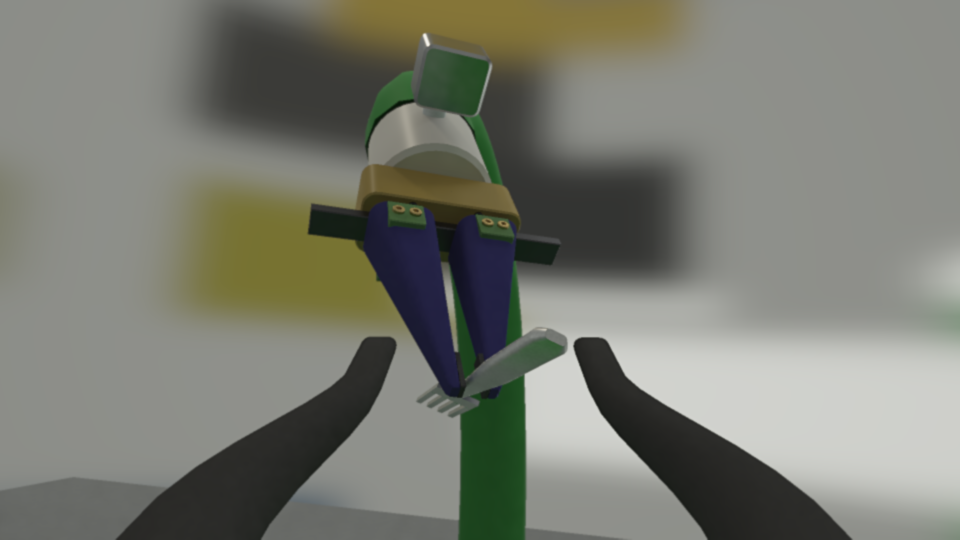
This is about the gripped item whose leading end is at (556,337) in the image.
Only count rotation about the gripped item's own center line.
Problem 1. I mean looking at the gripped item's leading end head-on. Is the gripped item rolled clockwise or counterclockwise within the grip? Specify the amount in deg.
clockwise, 21.1°
